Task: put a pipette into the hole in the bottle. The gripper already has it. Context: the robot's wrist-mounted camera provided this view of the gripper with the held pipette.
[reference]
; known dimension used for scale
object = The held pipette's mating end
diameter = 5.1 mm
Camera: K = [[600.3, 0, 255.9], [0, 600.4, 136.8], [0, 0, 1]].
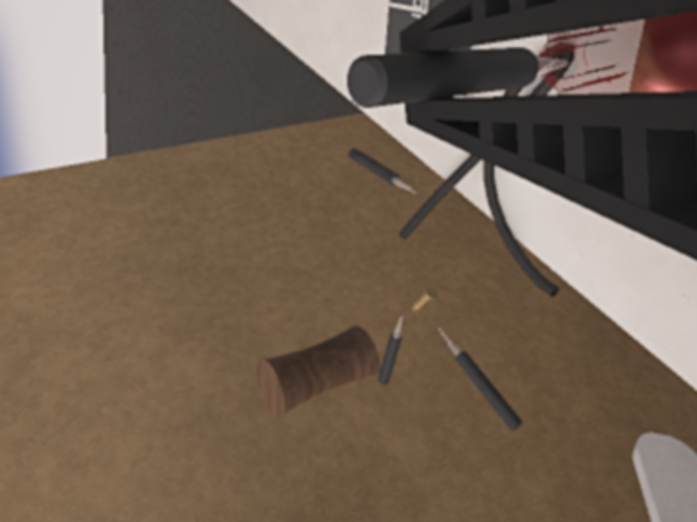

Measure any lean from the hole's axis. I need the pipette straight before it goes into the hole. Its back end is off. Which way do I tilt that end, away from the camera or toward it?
Away from the camera.

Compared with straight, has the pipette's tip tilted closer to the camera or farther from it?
Farther from the camera.

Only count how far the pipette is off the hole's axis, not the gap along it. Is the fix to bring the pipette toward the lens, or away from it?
Away from the lens, 6.1 mm.

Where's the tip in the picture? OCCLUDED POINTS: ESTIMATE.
(565, 63)

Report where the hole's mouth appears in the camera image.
(562, 63)

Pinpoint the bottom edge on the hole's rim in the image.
(565, 78)

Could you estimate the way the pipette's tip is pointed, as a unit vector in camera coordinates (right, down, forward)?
[0.78, -0.12, 0.61]

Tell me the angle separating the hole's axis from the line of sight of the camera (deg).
32

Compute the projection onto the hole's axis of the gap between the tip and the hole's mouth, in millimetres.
8.5

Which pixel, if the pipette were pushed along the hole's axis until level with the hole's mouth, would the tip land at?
(586, 58)

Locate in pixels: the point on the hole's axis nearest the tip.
(541, 68)

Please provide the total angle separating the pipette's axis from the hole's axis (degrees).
8
